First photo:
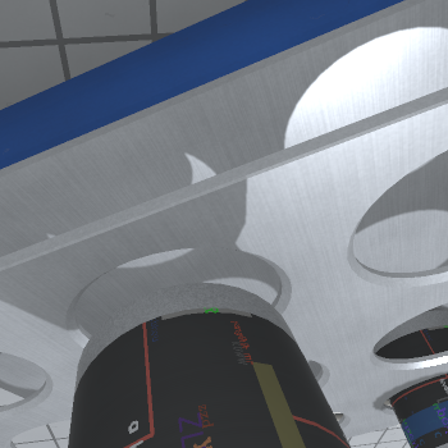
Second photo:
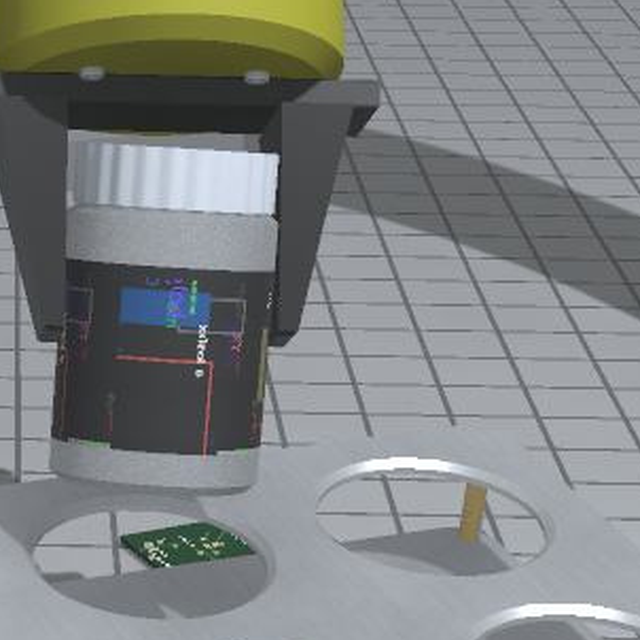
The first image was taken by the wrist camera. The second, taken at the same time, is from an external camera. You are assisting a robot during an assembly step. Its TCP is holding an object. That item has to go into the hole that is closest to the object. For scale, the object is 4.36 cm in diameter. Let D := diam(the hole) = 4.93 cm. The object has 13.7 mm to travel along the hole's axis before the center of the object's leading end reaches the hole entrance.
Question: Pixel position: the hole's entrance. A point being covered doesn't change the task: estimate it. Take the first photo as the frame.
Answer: (181, 315)

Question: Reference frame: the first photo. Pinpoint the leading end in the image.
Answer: (187, 366)

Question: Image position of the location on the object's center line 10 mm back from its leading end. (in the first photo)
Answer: (196, 412)

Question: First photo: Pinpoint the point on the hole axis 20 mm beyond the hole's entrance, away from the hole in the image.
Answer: (195, 410)

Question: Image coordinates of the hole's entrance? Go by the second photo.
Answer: (150, 554)

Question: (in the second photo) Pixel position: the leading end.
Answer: (151, 483)

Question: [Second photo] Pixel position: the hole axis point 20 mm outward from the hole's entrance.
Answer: (158, 470)

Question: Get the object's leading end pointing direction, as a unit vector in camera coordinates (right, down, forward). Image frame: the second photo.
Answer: [-0.06, 0.99, 0.16]

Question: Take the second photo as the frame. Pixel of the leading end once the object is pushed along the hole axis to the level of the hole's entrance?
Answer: (146, 540)

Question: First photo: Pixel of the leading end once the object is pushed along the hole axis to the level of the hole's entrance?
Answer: (178, 302)

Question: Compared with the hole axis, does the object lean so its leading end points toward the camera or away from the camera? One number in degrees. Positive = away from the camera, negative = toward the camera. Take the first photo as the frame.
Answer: 21

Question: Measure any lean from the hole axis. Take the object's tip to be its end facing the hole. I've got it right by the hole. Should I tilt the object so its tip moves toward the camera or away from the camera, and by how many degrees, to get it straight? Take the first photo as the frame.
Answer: Tip toward the camera, 21°

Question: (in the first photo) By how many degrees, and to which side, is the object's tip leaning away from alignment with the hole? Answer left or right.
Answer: 2 degrees, left

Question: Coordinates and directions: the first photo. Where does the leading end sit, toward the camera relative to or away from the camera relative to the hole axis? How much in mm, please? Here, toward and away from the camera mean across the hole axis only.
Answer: 6 mm toward

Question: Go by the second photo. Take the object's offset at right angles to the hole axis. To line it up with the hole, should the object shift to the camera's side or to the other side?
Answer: the camera's side

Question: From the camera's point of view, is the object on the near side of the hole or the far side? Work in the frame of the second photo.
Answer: The far side.
